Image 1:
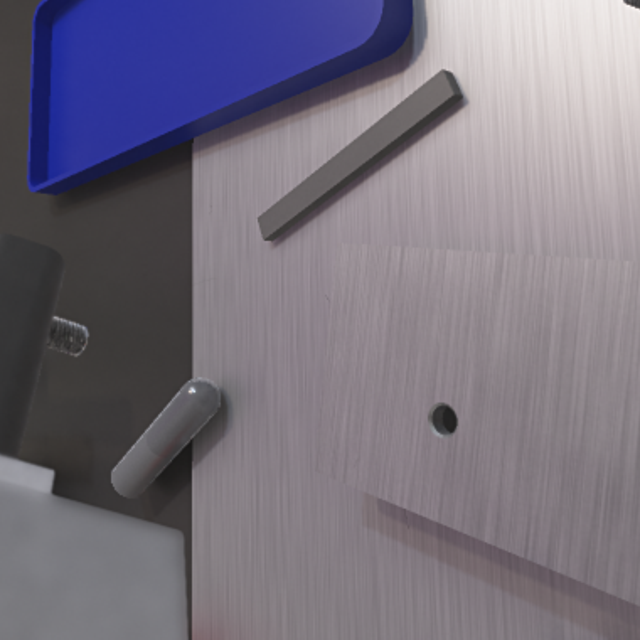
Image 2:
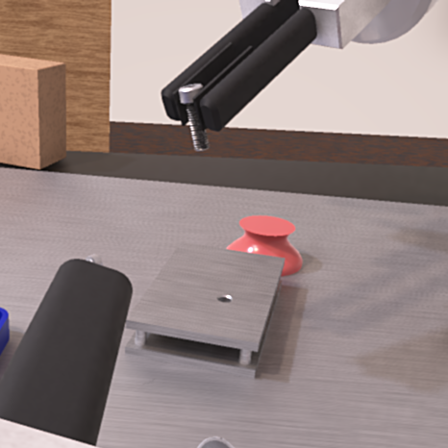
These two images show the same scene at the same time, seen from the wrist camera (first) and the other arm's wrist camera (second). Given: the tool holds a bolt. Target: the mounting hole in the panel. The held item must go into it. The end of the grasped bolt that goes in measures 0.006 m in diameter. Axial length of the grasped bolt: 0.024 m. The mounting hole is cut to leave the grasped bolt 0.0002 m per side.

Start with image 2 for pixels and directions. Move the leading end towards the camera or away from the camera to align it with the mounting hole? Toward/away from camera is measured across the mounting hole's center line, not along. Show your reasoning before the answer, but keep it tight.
Image 2: leading end at [202, 148], mounting hole at [224, 298]
Image 1: leading end at [80, 341], mounting hole at [442, 420]
Let g be the gap along the axis, d the offset away from image 2's camera, and s the offset to the right in image 2
s ≈ -15.3 mm
In image 2 it looks 57.8 mm out along the axis: 0.9 g + 0.44 d + 0.01 s = 57.8
In image 1 it looks 62.6 mm out along the axis: 0.6 g - 0.8 d + 0.08 s = 62.6
Solving: g = 75.7 mm, d = -23.0 mm
Answer: Away
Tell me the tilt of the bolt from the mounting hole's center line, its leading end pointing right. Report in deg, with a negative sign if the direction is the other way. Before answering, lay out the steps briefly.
Leading end at [202, 148]
20 mm back along its center line: [192, 97]
If it were straight, that would be at [206, 96]
The difference has a component of 13.5 px left
At about 2.62 px/mm, that's 13.5 / 2.62 = 5.2 mm
Its back end leans asin(5.2 / 20) = 15° that way, so its leading end points right
Answer: 15
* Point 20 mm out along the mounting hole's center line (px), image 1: [379, 423]
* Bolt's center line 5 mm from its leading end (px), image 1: [57, 333]
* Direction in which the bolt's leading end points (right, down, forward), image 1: [0.81, 0.35, 0.47]
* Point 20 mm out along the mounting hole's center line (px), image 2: [228, 259]
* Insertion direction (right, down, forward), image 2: [-0.08, 0.90, 0.43]
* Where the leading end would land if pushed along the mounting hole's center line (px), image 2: [189, 318]
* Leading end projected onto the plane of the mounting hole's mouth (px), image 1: [358, 349]
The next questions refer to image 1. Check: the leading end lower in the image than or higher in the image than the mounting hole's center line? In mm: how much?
15.9 mm higher
